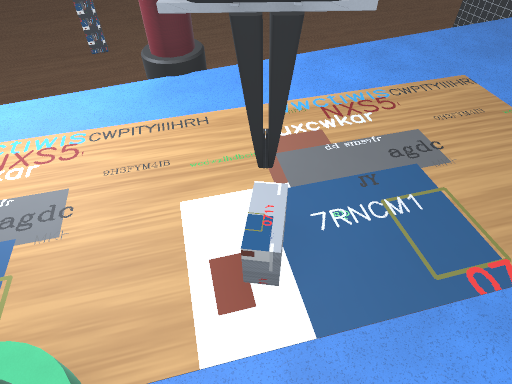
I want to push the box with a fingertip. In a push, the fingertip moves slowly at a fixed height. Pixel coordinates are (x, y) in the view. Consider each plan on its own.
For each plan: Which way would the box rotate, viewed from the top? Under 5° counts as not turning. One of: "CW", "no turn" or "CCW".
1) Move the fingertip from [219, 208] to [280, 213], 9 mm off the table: CW
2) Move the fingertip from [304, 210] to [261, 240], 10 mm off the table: CCW
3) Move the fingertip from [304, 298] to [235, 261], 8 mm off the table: CW
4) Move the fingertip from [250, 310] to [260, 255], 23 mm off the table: no turn
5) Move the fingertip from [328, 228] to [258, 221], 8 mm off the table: CCW
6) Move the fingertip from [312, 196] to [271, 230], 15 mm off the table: CCW
